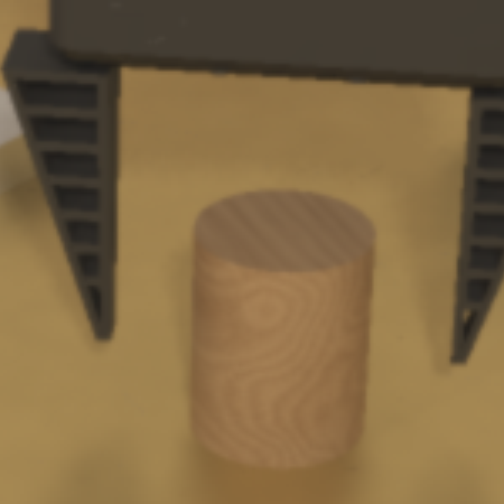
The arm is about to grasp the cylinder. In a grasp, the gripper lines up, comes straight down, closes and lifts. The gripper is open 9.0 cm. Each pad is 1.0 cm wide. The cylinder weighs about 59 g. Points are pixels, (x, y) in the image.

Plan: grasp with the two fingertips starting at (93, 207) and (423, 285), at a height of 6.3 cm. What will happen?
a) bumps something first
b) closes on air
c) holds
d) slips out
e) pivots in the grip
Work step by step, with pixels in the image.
Way in: clear.
Between the pads: nothing. They close 0.5 cm short of it.
Answer: b
